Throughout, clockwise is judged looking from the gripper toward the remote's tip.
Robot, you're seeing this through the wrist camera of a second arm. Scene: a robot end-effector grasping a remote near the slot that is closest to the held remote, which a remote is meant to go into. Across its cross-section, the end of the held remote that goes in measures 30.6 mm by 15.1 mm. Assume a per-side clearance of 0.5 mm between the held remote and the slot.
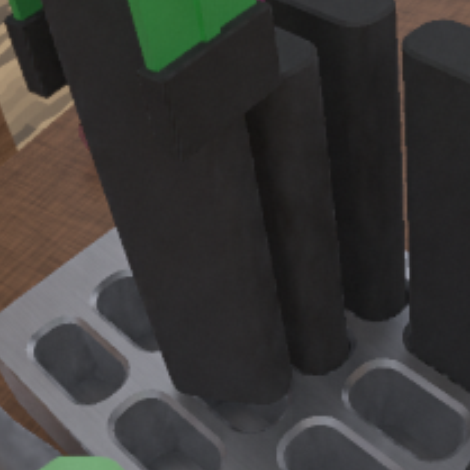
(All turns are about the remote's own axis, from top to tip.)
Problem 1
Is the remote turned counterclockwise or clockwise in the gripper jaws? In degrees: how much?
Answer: Counterclockwise, 26 degrees
